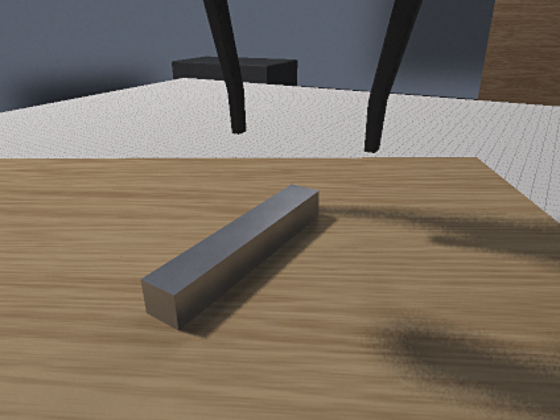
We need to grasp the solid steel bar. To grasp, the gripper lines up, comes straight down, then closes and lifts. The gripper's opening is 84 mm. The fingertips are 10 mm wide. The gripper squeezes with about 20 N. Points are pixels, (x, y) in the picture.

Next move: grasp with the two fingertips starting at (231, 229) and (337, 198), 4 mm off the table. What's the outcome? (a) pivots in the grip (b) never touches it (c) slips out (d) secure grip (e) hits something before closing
c
